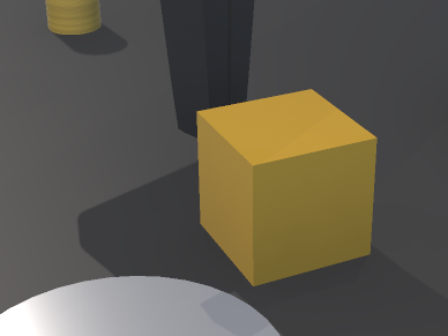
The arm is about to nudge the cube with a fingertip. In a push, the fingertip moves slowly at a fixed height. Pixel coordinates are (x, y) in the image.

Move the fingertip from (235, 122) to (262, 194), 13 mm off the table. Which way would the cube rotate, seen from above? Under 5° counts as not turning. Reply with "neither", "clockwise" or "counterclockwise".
counterclockwise

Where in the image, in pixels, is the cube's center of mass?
(283, 183)

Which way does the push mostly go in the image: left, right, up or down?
down
